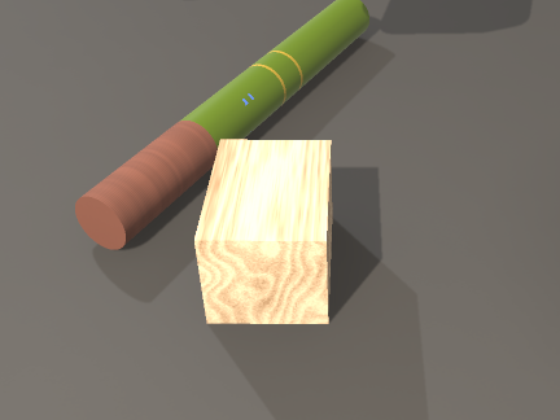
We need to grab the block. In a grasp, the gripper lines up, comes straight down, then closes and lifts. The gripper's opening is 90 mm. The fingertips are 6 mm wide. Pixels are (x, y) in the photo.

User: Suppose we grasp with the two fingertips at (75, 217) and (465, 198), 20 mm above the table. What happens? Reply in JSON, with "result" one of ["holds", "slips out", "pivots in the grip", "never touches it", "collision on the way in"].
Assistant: {"result": "holds"}
